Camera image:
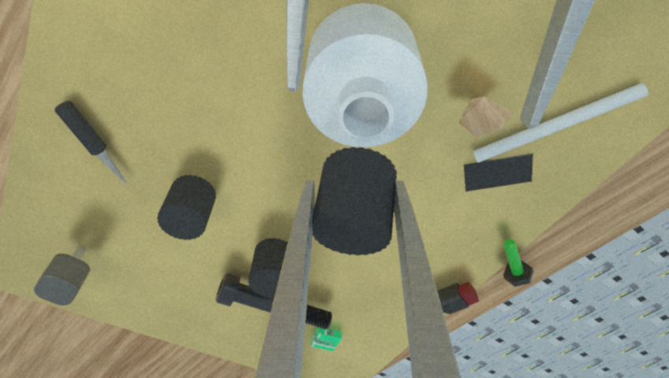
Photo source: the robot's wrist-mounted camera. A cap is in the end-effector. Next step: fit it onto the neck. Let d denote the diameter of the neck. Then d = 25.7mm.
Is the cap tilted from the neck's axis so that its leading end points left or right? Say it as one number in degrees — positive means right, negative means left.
+8

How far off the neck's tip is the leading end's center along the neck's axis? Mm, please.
28.3 mm

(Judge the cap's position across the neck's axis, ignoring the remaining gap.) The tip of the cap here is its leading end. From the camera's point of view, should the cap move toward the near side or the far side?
Toward the near side.

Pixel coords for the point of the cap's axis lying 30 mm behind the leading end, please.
[351, 231]

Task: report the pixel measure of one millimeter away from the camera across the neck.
1.9

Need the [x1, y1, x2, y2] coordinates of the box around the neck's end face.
[339, 93, 392, 140]

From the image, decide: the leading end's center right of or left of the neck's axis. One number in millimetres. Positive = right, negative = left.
-3.8

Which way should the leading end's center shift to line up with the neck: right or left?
right

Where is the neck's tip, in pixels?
[365, 117]

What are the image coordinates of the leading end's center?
[359, 172]

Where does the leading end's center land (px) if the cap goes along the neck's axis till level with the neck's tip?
[358, 136]

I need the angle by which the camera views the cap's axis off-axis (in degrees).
50°

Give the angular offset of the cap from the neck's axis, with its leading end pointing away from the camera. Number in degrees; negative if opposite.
-13

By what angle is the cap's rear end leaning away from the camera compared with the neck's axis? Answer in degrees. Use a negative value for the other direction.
+13
